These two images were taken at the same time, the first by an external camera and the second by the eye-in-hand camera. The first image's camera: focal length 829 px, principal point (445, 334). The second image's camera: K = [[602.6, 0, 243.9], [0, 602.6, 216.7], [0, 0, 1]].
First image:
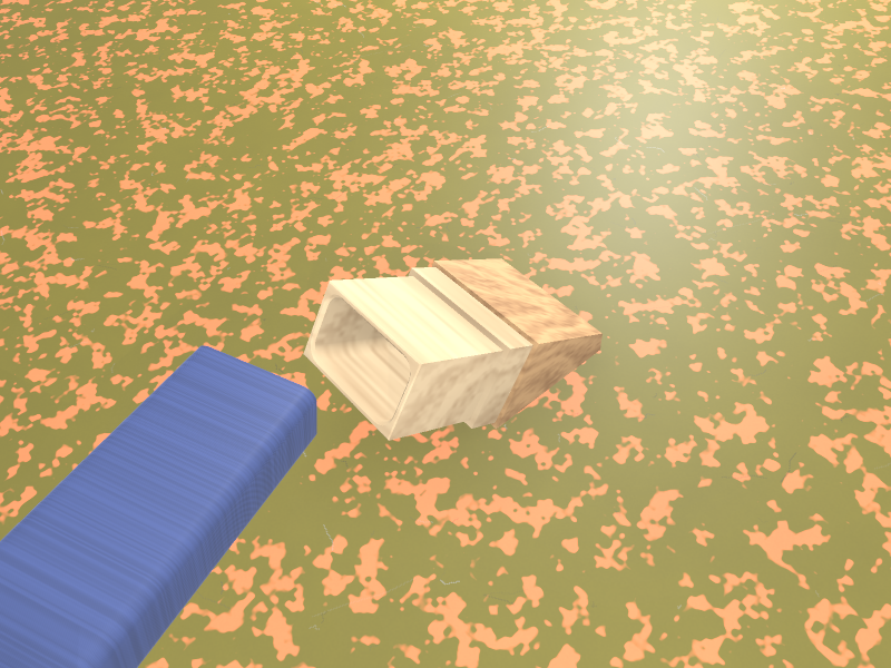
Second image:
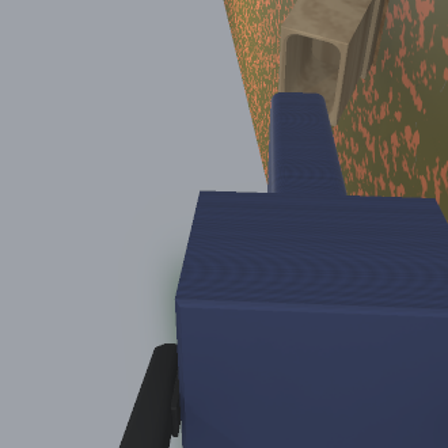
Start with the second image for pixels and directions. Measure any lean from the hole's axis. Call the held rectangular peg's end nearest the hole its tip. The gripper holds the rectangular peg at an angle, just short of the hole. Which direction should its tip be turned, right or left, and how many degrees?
Right, 11 degrees

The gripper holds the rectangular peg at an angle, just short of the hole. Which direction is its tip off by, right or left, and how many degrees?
Left, 11 degrees

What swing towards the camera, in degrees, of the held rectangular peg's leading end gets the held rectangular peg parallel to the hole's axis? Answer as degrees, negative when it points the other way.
31

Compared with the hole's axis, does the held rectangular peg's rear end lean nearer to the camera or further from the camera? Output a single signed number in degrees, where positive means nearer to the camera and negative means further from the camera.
31

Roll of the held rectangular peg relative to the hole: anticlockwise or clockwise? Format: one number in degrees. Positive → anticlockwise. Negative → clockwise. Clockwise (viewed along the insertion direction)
4

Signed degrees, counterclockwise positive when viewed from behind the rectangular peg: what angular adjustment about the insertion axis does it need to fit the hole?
-4
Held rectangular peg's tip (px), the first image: (257, 392)
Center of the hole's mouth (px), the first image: (357, 358)
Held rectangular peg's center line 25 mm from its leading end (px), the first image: (200, 455)
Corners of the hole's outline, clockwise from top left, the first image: (330, 291), (412, 366), (385, 429), (308, 352)
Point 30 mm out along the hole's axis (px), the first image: (274, 370)
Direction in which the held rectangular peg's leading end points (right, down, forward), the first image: [0.41, -0.59, 0.70]
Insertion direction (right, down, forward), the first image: [0.67, -0.09, 0.74]
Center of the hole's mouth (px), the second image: (309, 79)
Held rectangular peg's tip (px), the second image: (295, 139)
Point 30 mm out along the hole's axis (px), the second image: (282, 128)
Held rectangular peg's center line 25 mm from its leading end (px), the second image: (298, 167)
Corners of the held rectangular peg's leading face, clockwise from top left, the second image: (271, 91), (326, 93), (318, 184), (267, 182)
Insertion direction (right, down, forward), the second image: [0.41, -0.75, 0.52]
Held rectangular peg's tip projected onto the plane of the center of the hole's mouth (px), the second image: (325, 84)
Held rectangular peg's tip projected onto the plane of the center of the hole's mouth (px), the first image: (349, 376)

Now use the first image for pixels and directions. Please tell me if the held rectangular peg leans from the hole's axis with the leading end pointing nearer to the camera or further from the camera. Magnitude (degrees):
6° further

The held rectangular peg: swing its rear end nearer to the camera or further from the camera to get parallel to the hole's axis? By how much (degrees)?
6° further

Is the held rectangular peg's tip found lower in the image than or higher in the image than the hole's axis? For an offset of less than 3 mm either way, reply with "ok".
Lower

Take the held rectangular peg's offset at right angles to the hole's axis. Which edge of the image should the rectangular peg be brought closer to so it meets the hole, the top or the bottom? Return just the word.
top
